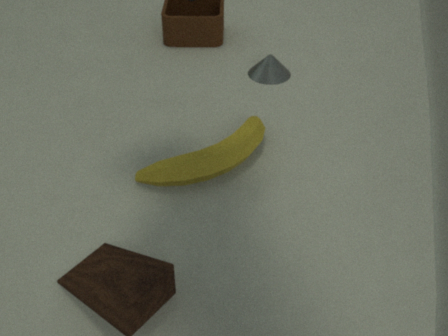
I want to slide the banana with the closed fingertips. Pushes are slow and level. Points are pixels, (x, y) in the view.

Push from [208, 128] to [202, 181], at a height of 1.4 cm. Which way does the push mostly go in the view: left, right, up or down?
down

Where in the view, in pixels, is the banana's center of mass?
[217, 153]

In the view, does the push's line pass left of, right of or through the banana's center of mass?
Left of it

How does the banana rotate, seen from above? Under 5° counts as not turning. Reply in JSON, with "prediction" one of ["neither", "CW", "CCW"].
{"prediction": "CCW"}
